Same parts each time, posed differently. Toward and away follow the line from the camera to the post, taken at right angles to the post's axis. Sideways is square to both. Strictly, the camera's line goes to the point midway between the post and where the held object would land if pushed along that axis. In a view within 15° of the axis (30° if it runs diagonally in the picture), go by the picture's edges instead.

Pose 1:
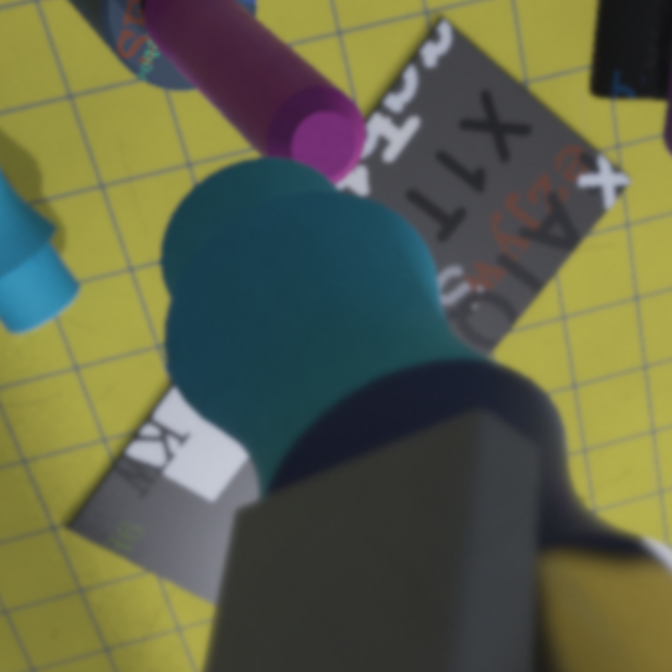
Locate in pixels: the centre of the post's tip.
(323, 145)

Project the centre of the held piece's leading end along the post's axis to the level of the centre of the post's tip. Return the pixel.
(218, 201)

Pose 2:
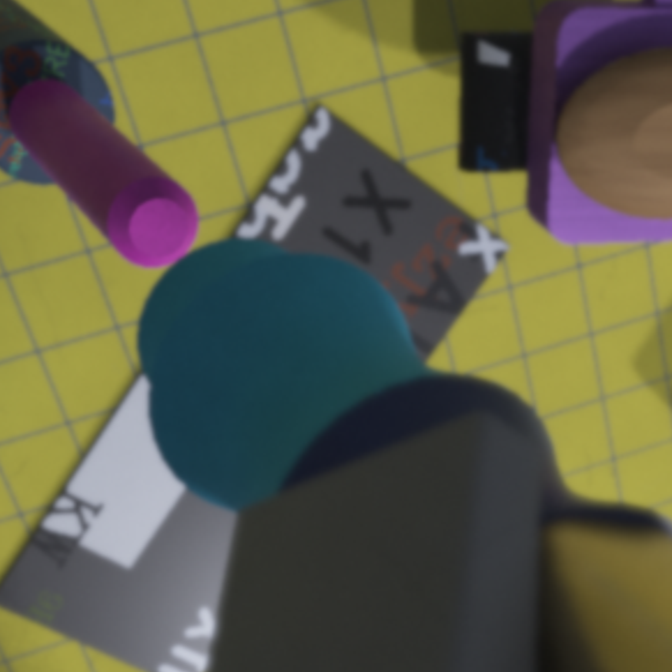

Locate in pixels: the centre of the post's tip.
(159, 228)

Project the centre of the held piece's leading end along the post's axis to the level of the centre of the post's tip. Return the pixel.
(126, 222)

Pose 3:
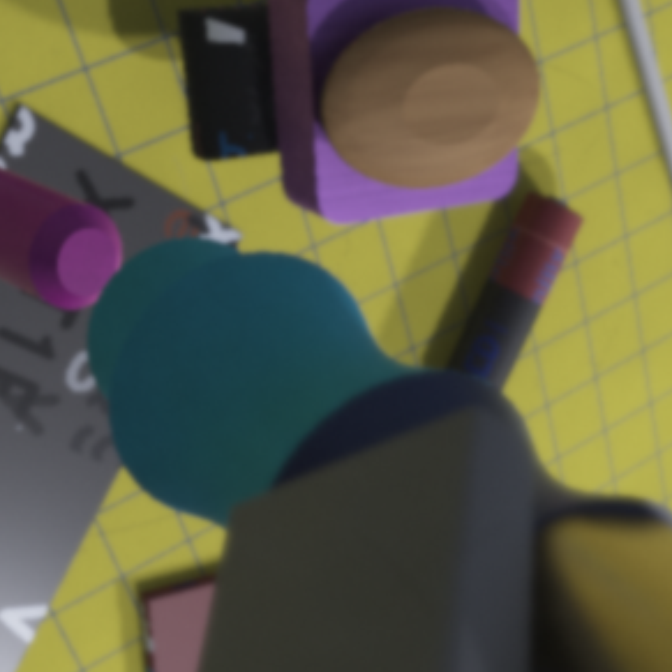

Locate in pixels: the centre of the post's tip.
(87, 262)

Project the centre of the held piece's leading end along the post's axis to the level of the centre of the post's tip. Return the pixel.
(77, 283)

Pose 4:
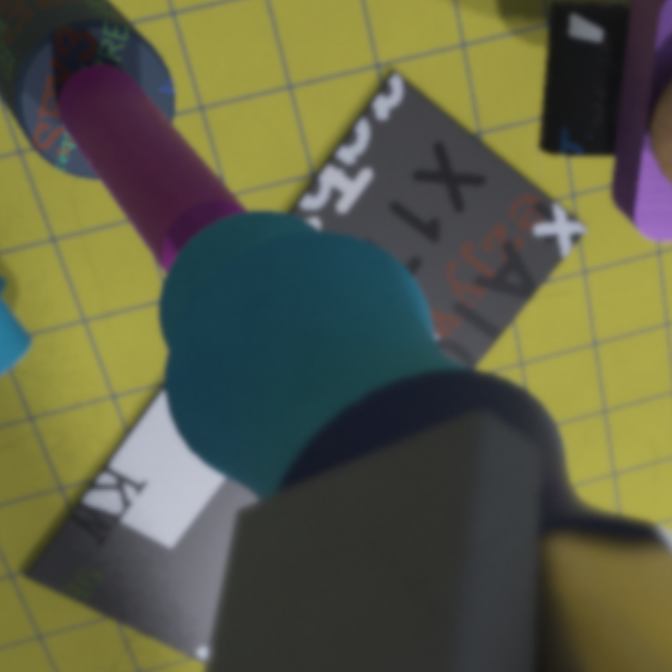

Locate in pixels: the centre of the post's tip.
(220, 259)

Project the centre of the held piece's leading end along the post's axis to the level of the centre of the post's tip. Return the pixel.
(220, 259)

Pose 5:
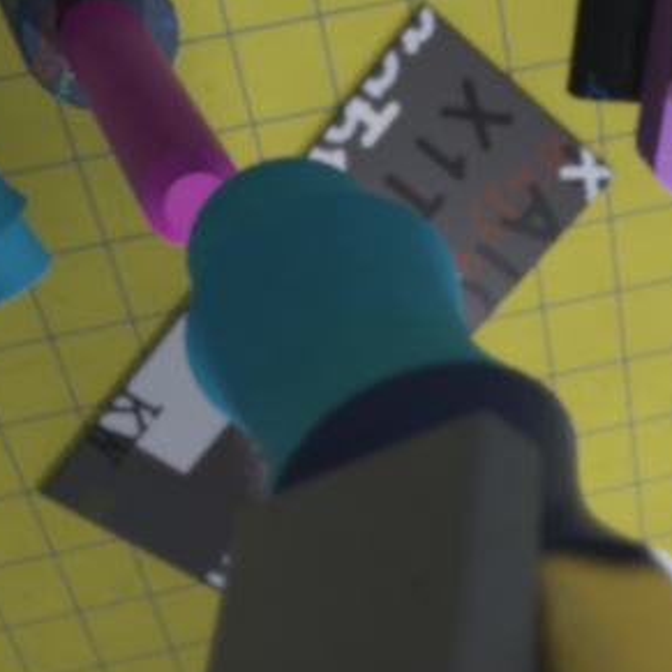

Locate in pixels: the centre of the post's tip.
(198, 205)

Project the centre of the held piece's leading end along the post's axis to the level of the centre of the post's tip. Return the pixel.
(242, 182)

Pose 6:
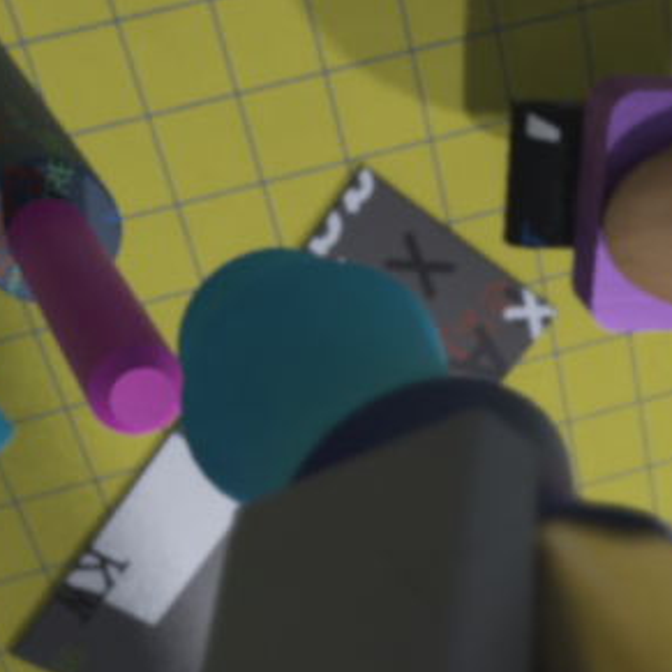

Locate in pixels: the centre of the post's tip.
(142, 398)

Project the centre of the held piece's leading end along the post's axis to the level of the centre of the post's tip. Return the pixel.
(230, 288)

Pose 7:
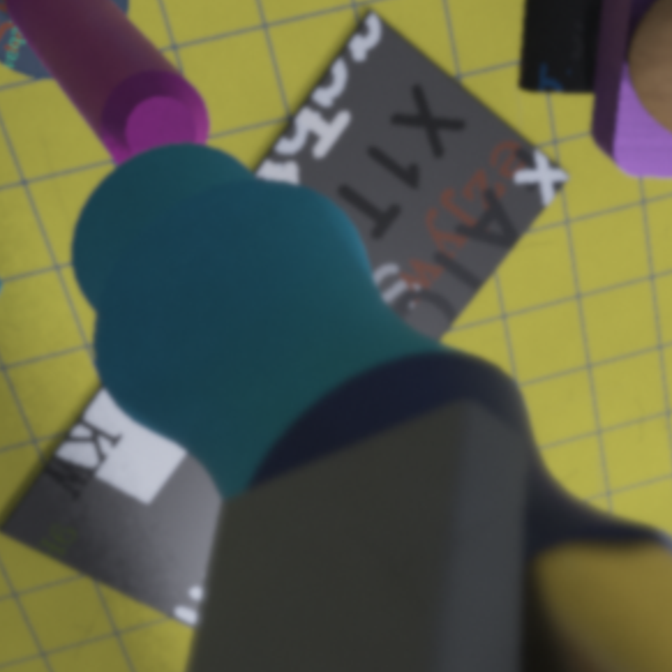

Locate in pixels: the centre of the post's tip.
(161, 132)

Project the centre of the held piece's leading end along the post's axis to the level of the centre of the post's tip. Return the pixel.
(125, 177)

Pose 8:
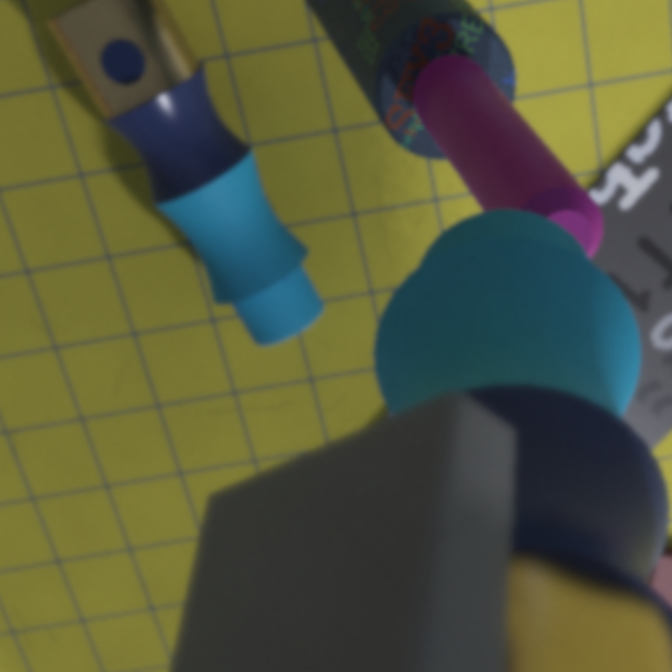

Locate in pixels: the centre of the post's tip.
(563, 240)

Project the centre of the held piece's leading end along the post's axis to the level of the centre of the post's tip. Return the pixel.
(476, 250)
